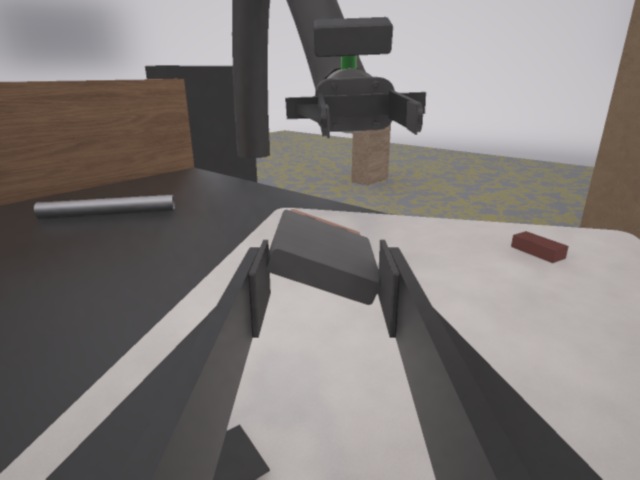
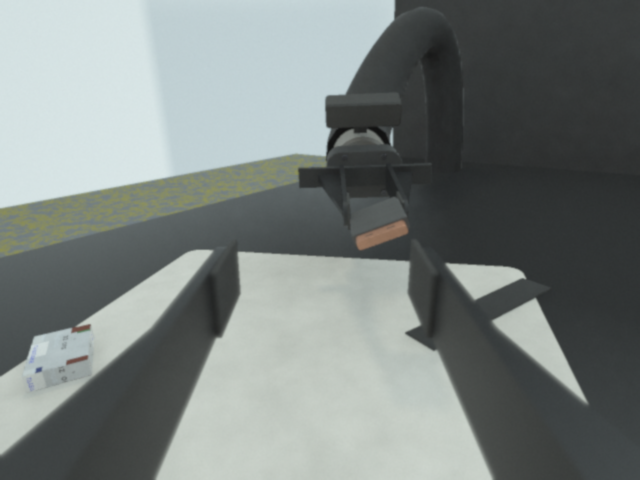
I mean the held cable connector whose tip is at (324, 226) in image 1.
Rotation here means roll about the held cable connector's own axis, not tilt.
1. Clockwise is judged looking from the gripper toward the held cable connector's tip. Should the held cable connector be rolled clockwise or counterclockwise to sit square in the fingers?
Counterclockwise

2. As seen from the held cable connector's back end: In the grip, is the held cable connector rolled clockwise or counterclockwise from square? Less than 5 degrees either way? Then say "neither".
Clockwise

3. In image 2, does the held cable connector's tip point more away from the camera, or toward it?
Toward

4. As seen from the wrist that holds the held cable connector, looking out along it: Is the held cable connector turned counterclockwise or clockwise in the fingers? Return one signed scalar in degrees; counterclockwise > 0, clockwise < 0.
-20

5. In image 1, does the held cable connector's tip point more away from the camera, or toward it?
Away
